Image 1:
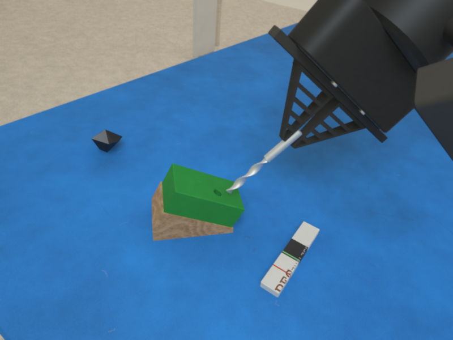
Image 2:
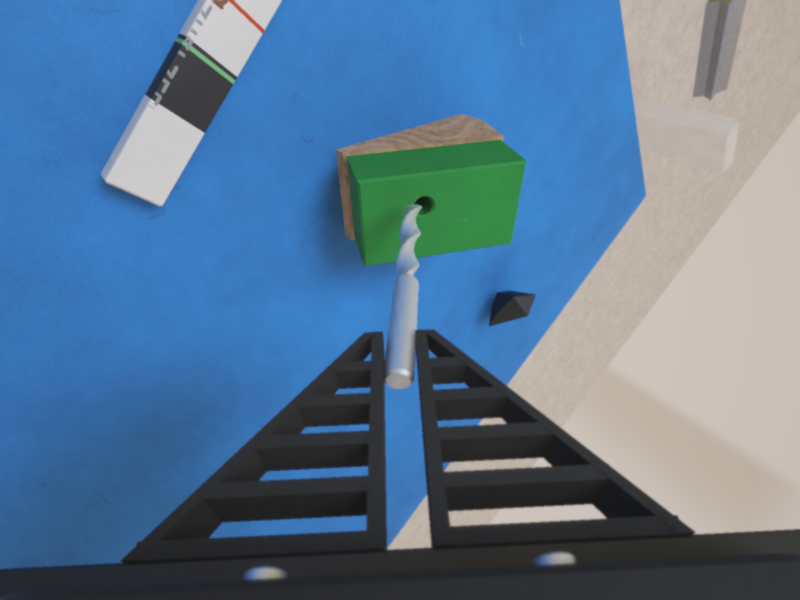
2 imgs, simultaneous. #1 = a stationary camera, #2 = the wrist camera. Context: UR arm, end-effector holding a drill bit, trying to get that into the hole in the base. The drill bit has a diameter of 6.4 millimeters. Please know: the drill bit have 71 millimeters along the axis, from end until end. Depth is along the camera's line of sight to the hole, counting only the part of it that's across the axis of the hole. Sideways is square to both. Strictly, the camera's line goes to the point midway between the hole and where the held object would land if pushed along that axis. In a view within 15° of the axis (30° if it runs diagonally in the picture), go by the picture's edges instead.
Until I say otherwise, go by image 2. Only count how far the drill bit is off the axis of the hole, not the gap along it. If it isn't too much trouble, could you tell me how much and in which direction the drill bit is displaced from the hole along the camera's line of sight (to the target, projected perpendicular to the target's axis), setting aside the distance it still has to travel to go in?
5 mm toward the camera
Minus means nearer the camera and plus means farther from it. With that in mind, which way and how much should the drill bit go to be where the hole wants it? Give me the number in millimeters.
+5 mm
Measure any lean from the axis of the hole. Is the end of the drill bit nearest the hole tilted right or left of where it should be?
right
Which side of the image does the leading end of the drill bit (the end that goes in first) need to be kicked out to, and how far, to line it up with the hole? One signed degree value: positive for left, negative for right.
16°
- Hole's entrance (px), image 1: (218, 192)
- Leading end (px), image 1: (228, 191)
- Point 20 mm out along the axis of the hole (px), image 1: (230, 173)
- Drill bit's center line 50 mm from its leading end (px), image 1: (277, 150)
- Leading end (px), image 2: (412, 208)
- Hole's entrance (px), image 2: (423, 206)
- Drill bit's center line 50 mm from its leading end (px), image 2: (404, 310)
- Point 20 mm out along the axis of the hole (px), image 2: (442, 235)
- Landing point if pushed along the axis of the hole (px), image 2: (407, 200)
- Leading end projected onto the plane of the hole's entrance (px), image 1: (225, 196)
